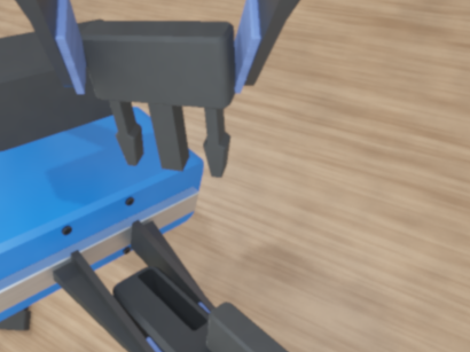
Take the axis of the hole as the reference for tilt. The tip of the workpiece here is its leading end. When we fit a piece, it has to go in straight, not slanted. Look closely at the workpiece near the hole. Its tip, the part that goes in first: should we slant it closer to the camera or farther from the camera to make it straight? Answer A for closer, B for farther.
A
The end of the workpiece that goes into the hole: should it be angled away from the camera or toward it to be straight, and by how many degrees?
Toward the camera, 9°
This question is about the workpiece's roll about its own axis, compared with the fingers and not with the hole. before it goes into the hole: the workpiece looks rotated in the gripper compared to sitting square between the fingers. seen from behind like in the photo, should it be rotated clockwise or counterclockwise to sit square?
counterclockwise
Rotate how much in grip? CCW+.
+22°
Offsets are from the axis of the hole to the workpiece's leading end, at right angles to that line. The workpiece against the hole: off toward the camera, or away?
away
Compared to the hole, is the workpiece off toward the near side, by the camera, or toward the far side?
Toward the far side, 3.2 mm.
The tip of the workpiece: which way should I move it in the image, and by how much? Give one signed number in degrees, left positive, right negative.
9°
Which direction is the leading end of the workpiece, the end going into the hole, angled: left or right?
right
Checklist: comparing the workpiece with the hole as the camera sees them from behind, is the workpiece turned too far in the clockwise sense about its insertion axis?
No
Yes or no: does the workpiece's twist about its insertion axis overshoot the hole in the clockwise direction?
No
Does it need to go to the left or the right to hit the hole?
left
